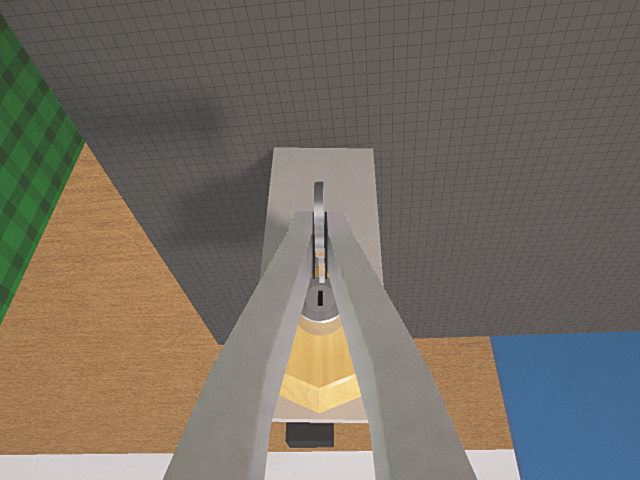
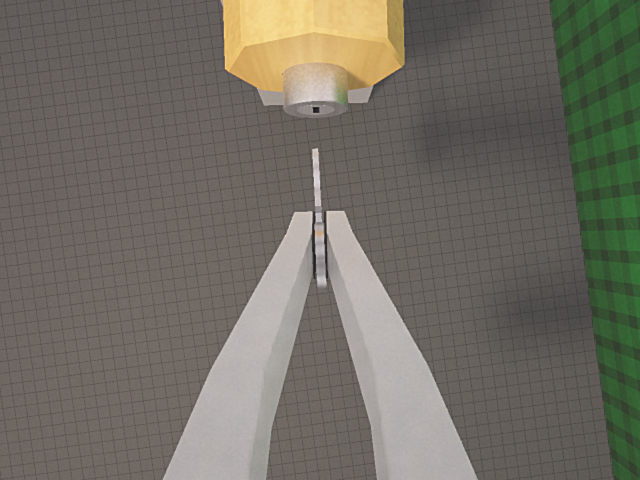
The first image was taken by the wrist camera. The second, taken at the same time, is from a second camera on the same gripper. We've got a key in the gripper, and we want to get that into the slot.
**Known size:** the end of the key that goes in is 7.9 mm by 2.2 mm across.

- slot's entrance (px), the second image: (316, 109)
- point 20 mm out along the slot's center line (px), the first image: (320, 274)
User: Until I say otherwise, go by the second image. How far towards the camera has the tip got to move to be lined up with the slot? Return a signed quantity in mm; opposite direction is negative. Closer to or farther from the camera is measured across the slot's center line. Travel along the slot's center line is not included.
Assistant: 0.0
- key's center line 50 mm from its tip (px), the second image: (322, 281)
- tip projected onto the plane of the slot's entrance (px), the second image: (314, 110)
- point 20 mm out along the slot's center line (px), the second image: (317, 163)
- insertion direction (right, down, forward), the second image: [-0.03, -1.00, -0.01]
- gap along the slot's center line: 14.8 mm
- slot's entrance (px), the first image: (320, 298)
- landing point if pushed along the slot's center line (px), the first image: (322, 298)
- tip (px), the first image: (322, 280)
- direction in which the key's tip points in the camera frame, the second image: [-0.05, -1.00, -0.03]
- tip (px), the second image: (315, 149)
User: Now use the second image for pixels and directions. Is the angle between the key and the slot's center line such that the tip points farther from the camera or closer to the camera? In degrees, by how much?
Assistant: closer, 1°
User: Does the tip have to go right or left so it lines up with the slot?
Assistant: right
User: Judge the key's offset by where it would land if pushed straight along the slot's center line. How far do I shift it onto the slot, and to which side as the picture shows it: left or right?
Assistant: 0.7 mm to the right
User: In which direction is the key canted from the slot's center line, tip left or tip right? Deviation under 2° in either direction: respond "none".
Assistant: none
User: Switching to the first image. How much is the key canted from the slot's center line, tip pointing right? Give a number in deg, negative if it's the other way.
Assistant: +1
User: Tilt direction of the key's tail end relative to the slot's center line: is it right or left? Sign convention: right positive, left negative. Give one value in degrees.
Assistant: -1
